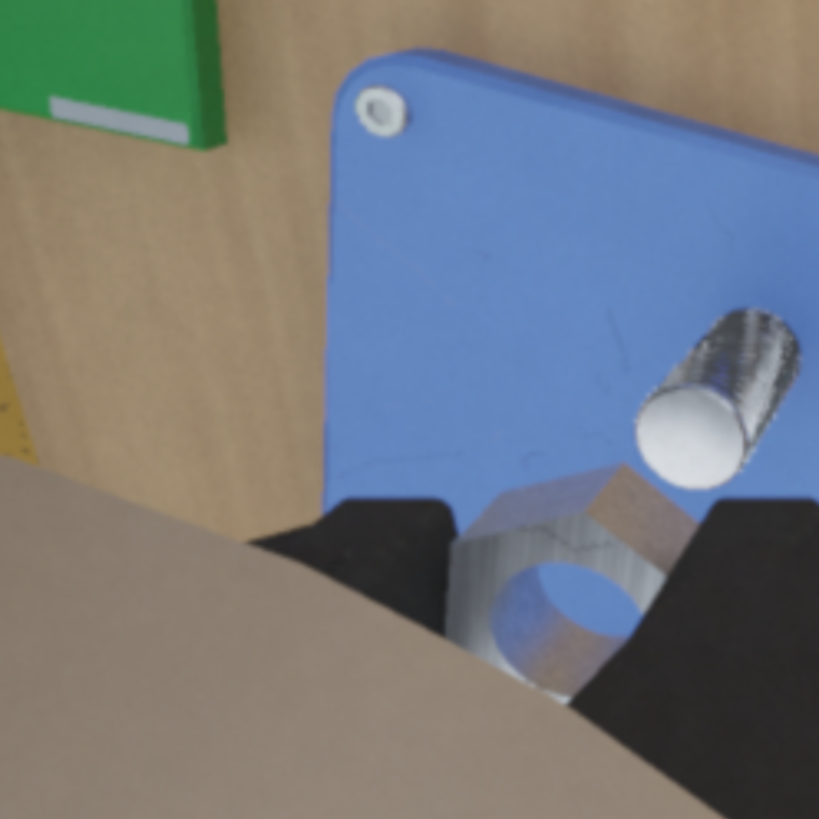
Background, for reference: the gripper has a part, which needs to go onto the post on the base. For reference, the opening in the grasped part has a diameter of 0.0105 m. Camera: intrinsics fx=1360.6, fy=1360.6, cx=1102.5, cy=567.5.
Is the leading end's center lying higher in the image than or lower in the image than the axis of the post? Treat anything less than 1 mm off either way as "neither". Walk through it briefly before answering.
Leading end at (610, 573), post at (690, 439)
Gap along the axis ≈ 22.3 mm
Pushed straight on, it lands at (693, 457)
Its miss has a component of 18.0 px down in the image
Scale that way ≈ 10.87 px/mm
Offset = 18.0 / 10.87 = 1.7 mm
=> lower
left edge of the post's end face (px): (635, 439)
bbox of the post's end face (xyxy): [634, 387, 746, 490]
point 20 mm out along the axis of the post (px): (617, 539)
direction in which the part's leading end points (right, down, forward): [0.00, -0.46, 0.89]
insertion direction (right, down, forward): [0.00, -0.45, 0.89]
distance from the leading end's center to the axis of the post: 1.7 mm
